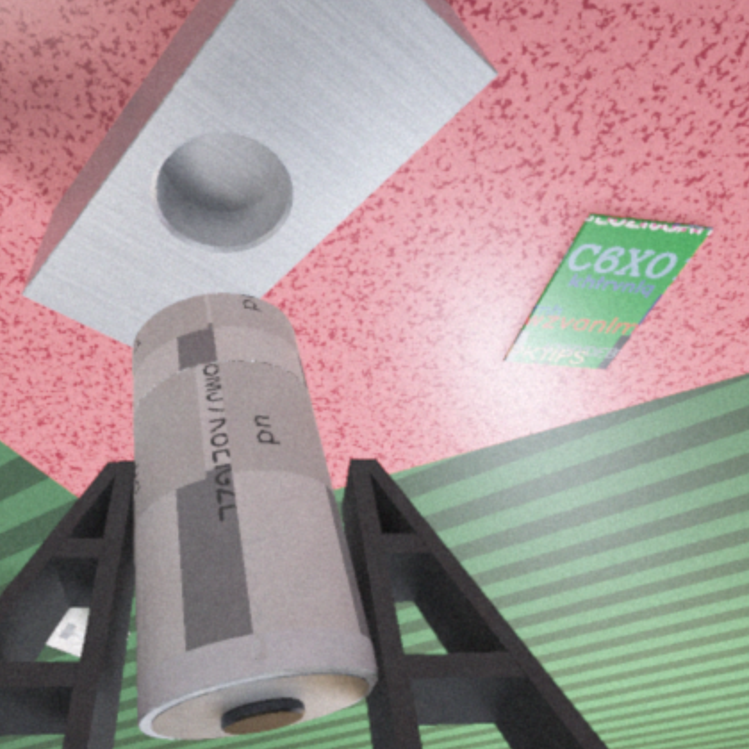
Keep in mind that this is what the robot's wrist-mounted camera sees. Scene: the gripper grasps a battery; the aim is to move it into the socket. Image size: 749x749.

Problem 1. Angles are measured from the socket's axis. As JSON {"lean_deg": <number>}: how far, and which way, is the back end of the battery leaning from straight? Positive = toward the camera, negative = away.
{"lean_deg": -3}
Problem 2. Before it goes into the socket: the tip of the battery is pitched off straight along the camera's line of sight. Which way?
Toward the lens
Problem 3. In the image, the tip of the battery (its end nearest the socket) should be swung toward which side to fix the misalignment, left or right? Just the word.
right
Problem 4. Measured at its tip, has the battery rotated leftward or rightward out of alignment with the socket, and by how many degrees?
Leftward, 8°
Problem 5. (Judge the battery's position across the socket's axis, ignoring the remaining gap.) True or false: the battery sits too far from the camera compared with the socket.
False
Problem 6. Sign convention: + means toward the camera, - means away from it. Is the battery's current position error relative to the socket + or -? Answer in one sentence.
The error is +.
